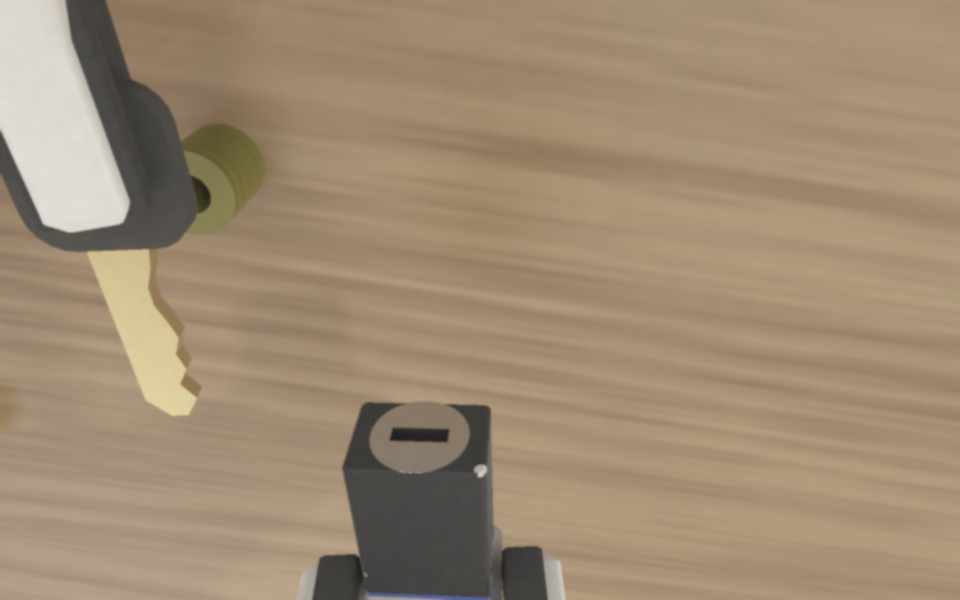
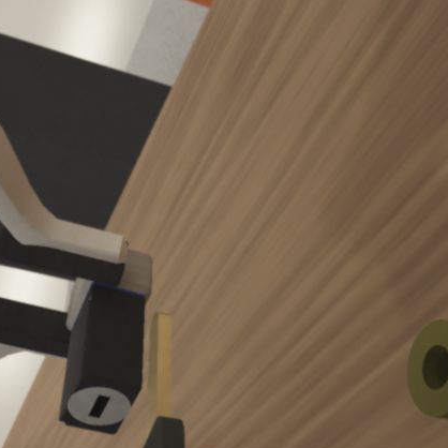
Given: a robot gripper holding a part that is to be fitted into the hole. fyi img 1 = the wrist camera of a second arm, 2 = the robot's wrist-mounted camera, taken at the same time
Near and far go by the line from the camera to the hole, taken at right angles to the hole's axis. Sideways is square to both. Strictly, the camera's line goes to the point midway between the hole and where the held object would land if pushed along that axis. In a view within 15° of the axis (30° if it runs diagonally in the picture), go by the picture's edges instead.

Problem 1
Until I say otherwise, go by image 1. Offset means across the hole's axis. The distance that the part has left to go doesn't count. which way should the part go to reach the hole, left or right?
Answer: right
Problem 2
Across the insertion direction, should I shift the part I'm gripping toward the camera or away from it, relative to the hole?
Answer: I should shift it toward the camera.
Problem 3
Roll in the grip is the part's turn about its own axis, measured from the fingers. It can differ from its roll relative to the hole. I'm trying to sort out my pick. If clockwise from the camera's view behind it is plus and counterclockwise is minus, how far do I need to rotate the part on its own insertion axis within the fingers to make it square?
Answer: -19°
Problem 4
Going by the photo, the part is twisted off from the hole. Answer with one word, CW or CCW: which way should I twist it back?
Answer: CW
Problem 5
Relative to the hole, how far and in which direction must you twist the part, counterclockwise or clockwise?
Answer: Twist it 5° clockwise.
